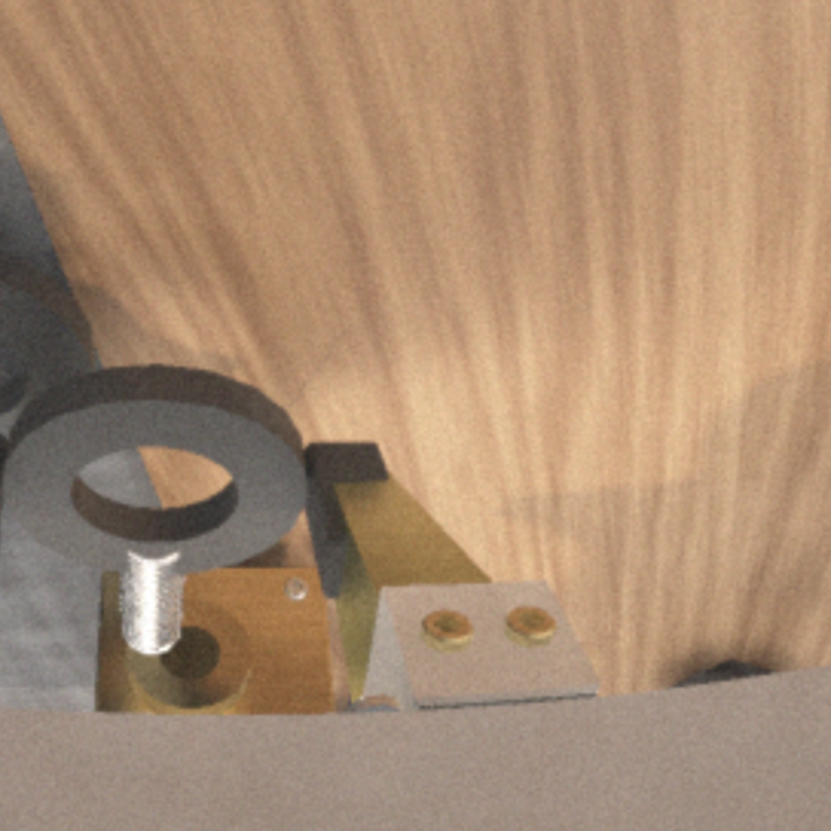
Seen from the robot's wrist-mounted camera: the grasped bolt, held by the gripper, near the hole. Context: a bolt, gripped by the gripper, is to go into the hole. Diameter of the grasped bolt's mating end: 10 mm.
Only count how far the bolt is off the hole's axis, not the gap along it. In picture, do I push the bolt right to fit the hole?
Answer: Yes

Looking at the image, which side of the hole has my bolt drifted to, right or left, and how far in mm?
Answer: Left, 6.6 mm

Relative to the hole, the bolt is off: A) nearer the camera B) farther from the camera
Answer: B
